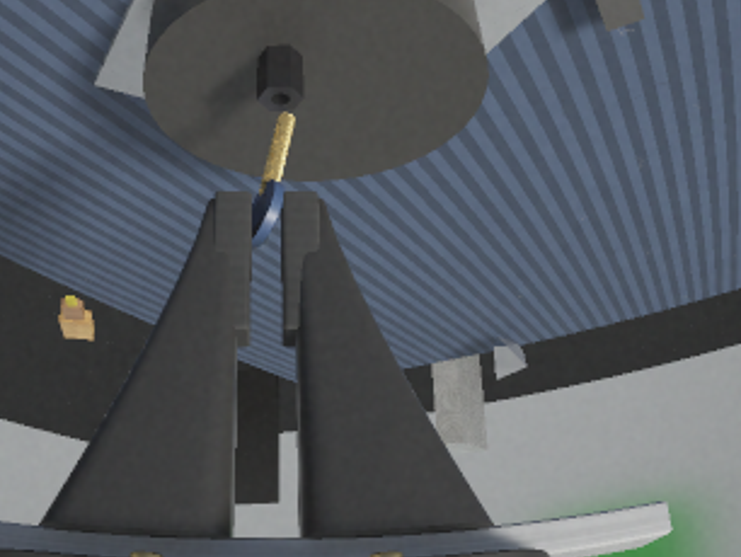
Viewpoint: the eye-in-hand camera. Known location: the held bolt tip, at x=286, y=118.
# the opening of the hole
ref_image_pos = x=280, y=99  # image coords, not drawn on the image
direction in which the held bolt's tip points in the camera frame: [0.20, -0.73, 0.66]
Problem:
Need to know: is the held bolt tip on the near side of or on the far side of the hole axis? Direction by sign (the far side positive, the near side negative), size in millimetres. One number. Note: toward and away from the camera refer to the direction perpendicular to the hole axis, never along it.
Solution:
+5.1
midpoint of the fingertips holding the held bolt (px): x=266, y=202
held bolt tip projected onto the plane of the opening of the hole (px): x=286, y=112
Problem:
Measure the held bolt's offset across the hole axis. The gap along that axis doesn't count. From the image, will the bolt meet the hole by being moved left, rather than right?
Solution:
Yes
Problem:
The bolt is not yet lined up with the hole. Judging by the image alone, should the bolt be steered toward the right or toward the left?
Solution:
Toward the left
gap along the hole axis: 1.7 mm
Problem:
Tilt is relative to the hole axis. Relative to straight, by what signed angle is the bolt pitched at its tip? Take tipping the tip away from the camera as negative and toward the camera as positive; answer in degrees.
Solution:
-9.1°
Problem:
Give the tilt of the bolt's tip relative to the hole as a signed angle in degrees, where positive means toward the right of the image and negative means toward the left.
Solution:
+11.1°
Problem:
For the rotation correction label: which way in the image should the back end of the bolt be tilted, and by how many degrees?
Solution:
Right, 11.1°
